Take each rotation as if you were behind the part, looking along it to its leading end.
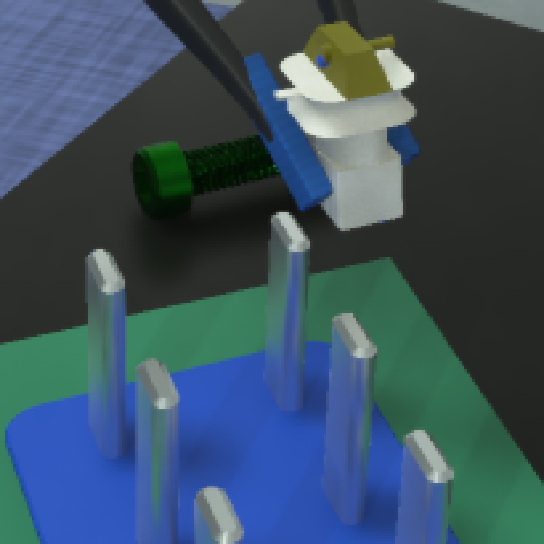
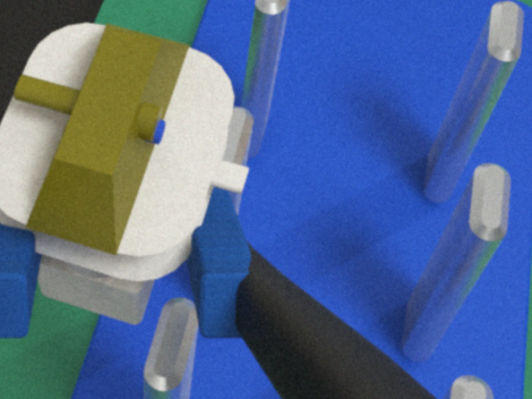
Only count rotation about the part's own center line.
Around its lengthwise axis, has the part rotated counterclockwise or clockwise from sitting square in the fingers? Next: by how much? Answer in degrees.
Clockwise, 19°
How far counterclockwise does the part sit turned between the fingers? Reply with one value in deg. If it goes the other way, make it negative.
-19
